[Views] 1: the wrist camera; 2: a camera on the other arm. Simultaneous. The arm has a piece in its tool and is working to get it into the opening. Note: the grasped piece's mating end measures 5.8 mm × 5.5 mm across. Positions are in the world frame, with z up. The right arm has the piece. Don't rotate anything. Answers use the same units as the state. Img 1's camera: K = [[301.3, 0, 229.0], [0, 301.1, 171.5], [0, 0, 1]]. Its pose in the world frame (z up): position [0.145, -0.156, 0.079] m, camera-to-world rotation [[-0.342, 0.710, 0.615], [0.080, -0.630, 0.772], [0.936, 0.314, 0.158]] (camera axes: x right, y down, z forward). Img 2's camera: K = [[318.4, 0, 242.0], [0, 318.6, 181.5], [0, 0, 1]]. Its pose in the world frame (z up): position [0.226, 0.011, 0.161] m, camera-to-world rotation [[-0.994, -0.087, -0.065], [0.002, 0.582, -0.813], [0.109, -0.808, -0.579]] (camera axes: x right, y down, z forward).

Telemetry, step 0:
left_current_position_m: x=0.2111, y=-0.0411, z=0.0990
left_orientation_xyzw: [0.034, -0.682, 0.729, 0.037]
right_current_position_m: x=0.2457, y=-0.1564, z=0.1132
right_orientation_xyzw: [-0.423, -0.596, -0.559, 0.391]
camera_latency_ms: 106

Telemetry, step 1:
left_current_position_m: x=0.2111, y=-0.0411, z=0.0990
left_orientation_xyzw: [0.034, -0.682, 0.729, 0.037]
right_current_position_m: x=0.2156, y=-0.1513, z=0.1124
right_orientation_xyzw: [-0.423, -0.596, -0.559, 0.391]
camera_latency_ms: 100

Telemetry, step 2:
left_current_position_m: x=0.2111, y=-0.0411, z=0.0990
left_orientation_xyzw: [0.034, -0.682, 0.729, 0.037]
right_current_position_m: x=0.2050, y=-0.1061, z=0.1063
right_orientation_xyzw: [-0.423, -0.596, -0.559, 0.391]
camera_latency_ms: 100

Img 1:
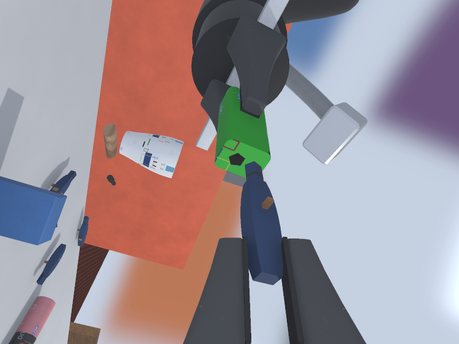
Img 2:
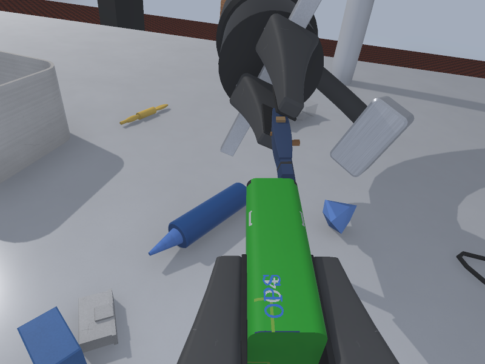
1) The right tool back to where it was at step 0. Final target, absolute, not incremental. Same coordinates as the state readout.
x=0.2457, y=-0.1564, z=0.1132

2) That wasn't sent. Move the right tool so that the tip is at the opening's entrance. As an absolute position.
x=0.2115, y=-0.0958, z=0.1023
